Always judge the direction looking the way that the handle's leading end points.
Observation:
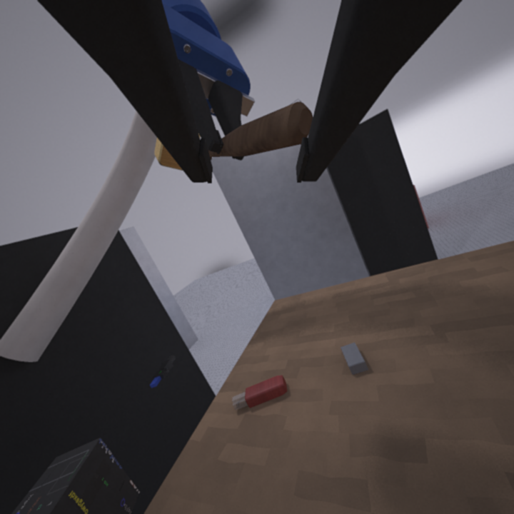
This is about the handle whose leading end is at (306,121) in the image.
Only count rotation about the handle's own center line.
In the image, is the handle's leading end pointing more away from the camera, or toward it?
Toward
